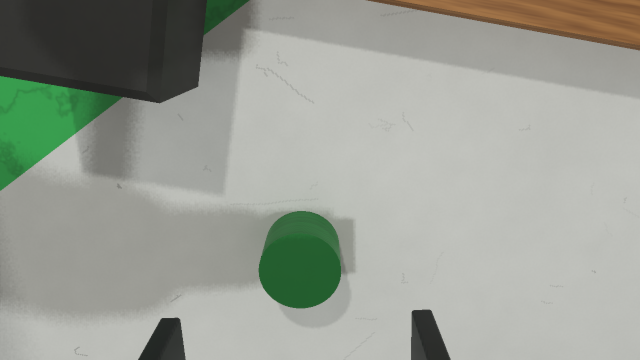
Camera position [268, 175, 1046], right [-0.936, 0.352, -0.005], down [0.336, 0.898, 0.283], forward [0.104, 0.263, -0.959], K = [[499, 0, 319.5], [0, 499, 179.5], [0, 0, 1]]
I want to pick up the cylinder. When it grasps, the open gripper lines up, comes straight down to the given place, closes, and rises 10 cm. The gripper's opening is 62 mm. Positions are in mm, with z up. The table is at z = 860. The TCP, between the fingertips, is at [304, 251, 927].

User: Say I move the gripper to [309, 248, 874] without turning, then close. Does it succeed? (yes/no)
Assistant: yes

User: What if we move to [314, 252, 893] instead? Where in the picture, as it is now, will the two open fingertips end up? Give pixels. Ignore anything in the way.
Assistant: [186, 302] and [366, 297]

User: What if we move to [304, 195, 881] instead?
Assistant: [151, 133] and [336, 126]
